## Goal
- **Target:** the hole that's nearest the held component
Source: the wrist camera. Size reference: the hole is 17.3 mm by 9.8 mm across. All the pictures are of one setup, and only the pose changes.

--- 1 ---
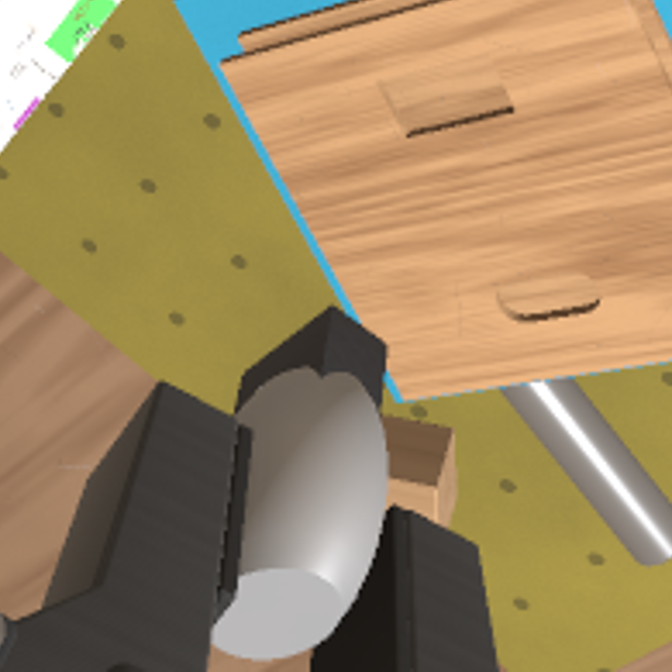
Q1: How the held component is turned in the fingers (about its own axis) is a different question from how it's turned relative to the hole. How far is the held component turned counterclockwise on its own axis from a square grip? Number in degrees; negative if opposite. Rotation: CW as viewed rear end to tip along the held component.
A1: -9
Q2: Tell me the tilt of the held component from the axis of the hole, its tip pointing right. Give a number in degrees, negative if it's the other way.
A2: -11
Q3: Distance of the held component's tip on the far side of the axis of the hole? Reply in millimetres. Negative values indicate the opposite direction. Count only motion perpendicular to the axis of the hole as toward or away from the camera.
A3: 3
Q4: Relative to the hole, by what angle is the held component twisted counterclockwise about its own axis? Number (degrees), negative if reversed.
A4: 22

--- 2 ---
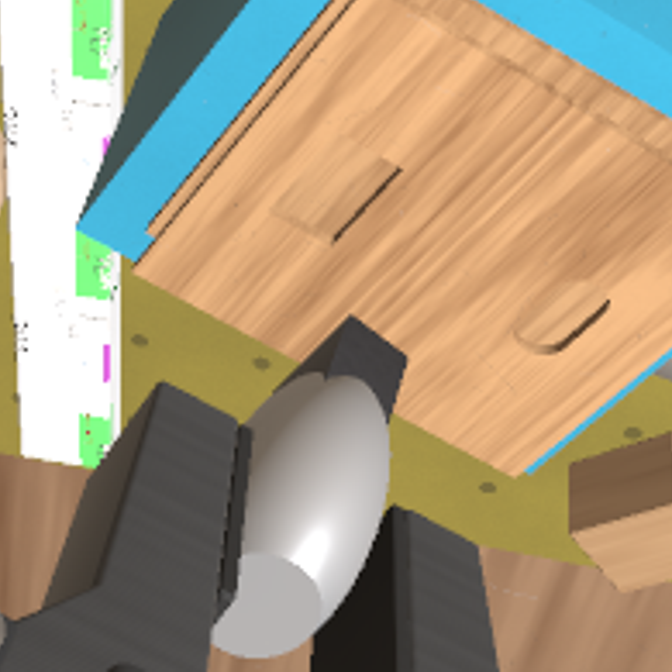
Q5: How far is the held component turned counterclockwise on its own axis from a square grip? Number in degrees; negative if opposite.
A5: -1
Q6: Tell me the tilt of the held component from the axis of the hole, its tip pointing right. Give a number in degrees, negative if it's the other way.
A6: 8
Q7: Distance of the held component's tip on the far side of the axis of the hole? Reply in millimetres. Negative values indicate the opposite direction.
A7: -2
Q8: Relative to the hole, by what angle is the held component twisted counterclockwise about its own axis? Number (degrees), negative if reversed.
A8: -1
